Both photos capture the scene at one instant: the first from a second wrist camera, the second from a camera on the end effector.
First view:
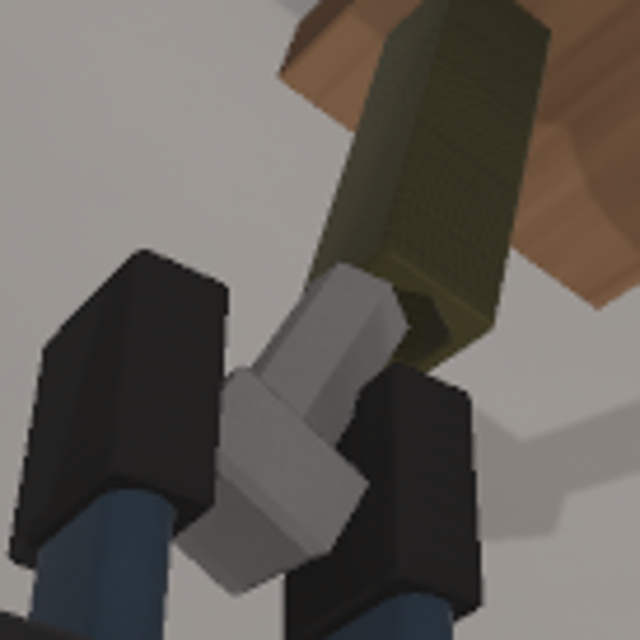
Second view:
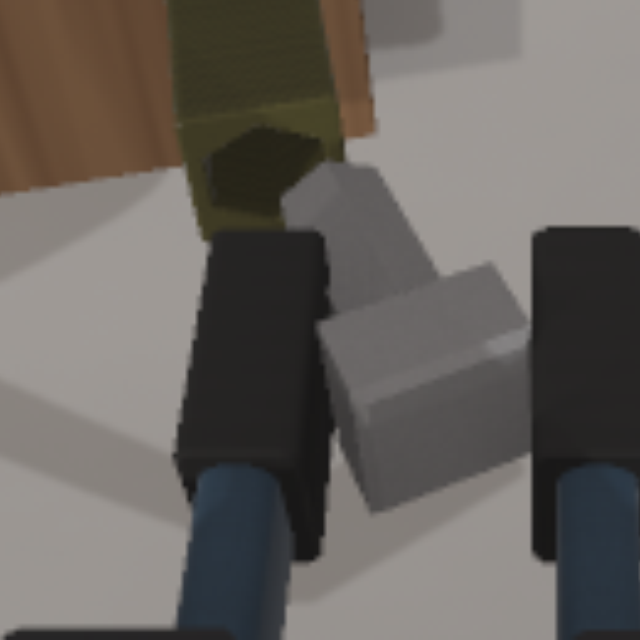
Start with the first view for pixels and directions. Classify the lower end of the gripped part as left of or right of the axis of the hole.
Left
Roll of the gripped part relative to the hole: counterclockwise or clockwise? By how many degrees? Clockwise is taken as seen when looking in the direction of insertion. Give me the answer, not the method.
0 degrees
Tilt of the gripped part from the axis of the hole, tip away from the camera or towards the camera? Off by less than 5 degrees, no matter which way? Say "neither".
neither
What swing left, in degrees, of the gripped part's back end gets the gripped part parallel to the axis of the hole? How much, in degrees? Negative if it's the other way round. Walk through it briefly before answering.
Tip at (361, 302)
30 mm back along its center line: (219, 512)
If it were straight, that would be at (290, 548)
The difference has a component of 77.6 px left
At about 11.17 px/mm, that's 77.6 / 11.17 = 6.9 mm
Its back end leans asin(6.9 / 30) = 13° that way, so its tip points right
=> -13
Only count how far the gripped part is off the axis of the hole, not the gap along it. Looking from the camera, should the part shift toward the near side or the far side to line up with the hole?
Far side
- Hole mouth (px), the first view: (391, 325)
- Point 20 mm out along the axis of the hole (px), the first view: (351, 478)
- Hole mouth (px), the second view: (268, 175)
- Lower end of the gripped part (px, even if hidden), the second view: (330, 200)
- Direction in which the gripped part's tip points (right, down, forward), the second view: [-0.40, -0.56, 0.73]
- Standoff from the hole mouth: 2.2 mm
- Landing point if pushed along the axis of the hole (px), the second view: (327, 184)
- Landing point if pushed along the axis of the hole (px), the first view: (365, 286)
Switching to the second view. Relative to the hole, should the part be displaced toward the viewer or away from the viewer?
Toward the viewer
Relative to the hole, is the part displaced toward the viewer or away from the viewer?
Away from the viewer
